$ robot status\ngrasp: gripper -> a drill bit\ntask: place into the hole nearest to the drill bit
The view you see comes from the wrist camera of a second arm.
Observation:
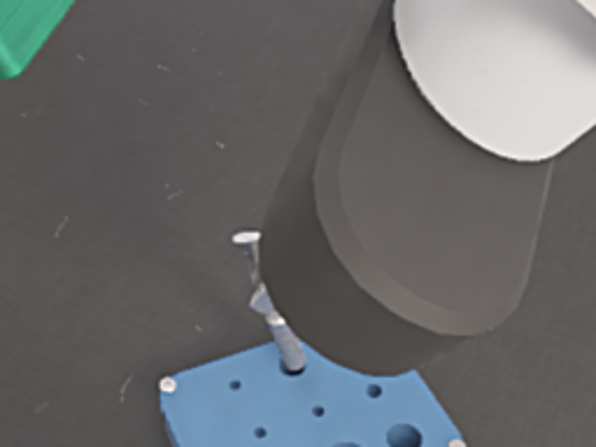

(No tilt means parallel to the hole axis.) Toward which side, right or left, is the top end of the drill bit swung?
left

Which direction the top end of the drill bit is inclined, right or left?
It is inclined to the left.

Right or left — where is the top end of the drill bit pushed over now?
It is pushed over to the left.

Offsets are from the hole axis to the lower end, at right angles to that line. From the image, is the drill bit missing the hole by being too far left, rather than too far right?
No

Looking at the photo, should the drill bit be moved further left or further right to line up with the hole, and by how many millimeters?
Further left, 1.7 mm

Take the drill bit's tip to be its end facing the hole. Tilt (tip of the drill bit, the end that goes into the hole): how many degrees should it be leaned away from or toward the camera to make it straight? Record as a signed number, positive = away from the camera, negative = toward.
-6°

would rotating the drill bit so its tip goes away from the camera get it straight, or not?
no

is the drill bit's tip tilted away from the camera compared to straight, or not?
yes
